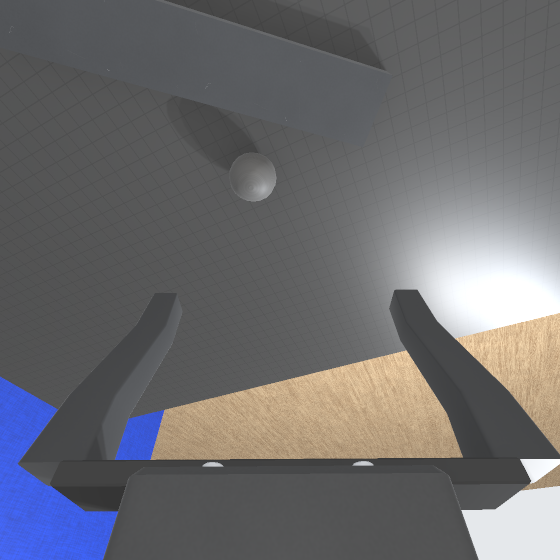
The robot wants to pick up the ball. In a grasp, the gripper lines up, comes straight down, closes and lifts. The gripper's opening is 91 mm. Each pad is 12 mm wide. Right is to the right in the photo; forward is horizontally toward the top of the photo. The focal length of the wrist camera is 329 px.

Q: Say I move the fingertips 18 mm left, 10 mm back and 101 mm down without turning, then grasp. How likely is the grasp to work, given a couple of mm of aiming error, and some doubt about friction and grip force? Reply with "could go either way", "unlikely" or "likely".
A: unlikely
